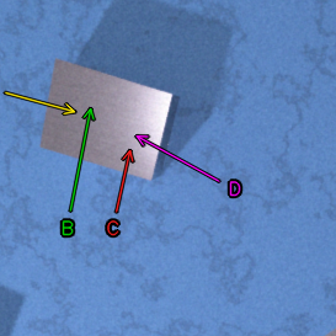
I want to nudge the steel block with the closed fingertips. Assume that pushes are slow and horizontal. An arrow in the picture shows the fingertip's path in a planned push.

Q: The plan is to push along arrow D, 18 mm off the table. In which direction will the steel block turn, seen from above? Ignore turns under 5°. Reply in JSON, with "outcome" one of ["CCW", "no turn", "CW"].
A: {"outcome": "no turn"}
